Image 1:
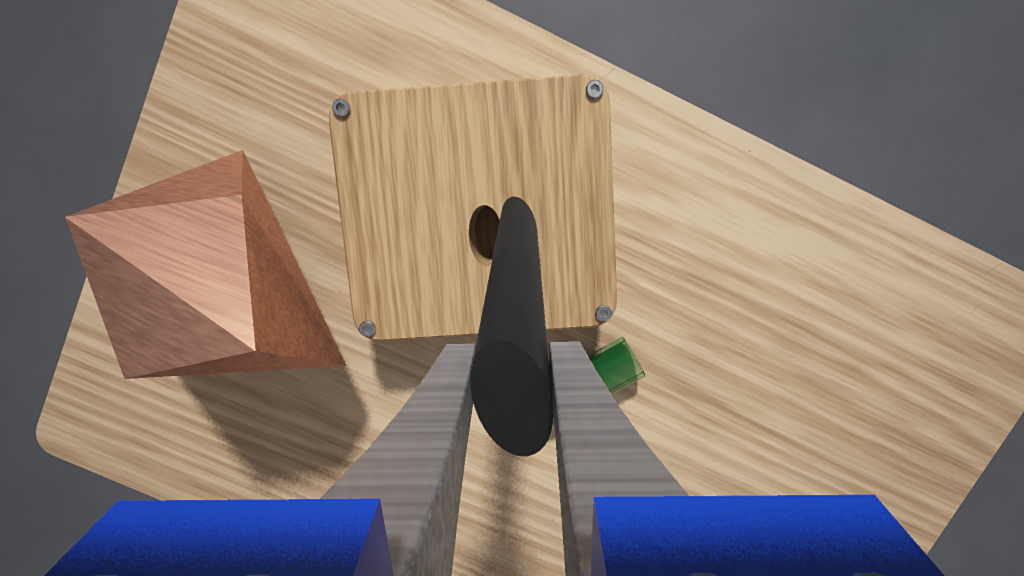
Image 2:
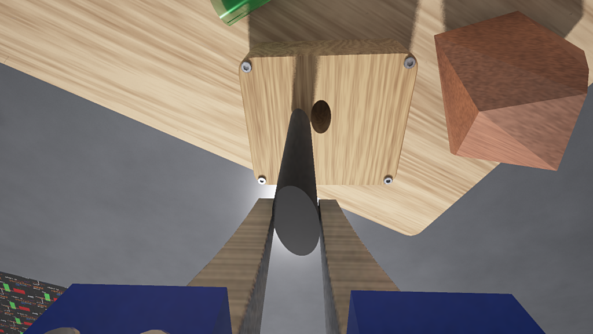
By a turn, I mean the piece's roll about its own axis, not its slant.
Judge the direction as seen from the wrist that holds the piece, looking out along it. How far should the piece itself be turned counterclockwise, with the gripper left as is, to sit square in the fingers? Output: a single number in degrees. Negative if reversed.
-11.9

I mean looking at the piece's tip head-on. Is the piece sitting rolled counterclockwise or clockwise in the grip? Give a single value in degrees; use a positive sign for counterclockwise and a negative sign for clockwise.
-11.9

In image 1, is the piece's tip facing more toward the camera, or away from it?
Away

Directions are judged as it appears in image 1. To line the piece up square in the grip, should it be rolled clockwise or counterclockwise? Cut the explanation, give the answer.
Clockwise
